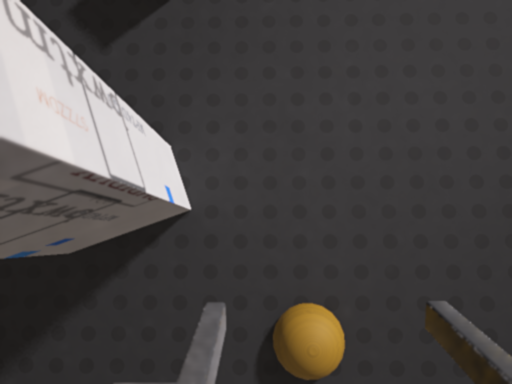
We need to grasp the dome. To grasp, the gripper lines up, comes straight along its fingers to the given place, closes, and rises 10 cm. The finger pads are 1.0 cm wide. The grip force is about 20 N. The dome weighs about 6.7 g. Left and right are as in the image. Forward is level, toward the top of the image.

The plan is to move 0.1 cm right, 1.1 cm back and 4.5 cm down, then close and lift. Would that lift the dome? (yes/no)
no

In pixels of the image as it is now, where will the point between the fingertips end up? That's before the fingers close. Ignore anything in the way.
(311, 319)

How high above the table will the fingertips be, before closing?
1.3 cm
